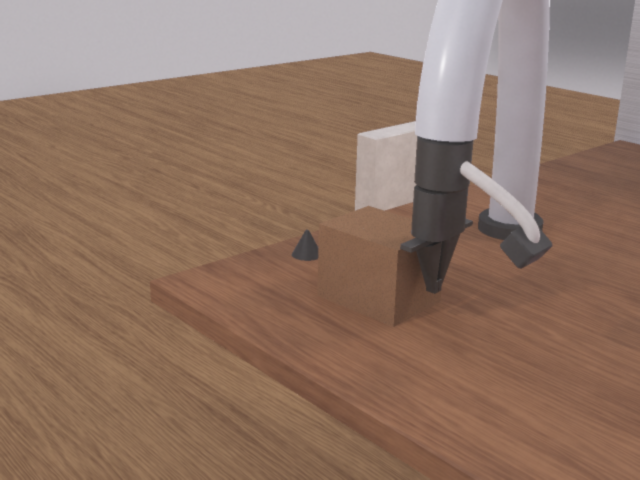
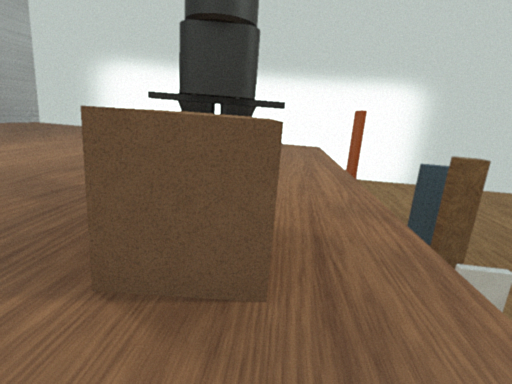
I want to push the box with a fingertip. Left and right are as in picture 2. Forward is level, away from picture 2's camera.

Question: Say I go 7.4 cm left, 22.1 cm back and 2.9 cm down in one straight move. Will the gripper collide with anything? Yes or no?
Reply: Yes
